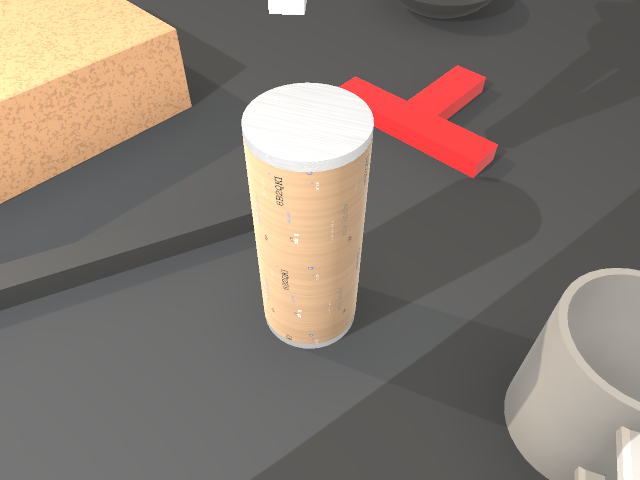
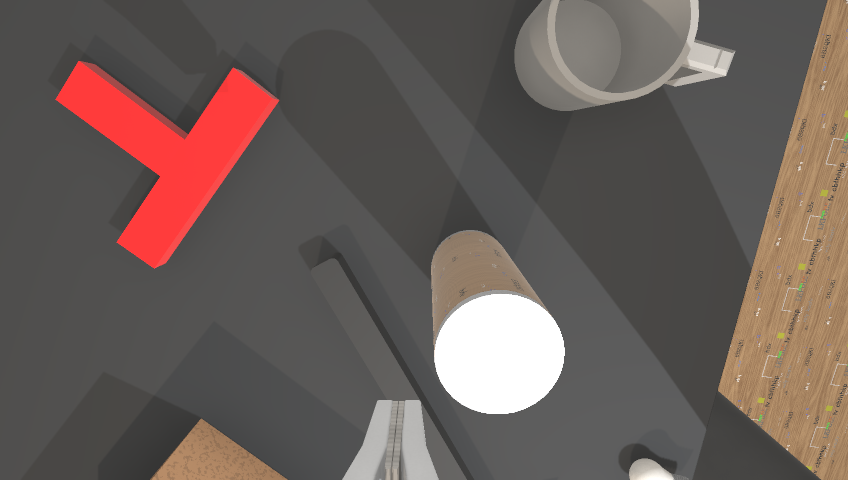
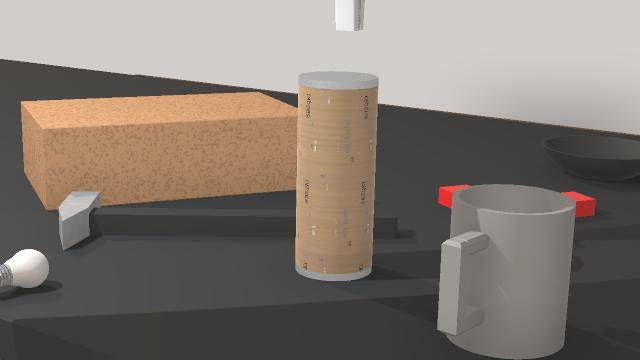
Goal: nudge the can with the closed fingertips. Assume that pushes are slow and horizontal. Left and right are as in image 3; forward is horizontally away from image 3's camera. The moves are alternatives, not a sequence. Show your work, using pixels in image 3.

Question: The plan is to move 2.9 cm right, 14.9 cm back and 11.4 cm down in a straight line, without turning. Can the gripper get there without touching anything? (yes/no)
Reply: Path of the gripper's tip: (349, 29) to (402, 252)
Height above the table: 16.1 cm to 4.7 cm
After 4.6 cm, a finger hits the can at (369, 77).
Answer: no

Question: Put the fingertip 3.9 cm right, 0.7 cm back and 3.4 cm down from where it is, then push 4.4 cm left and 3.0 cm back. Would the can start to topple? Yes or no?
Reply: Center of mass: (335, 174)
Path: (404, 81) to (342, 86)
The push is 12.7 cm up, and the edge of the base is 2.6 cm past the center of mass.
Tipping takes table friction over about 0.2, and most tables have more.
Answer: Yes
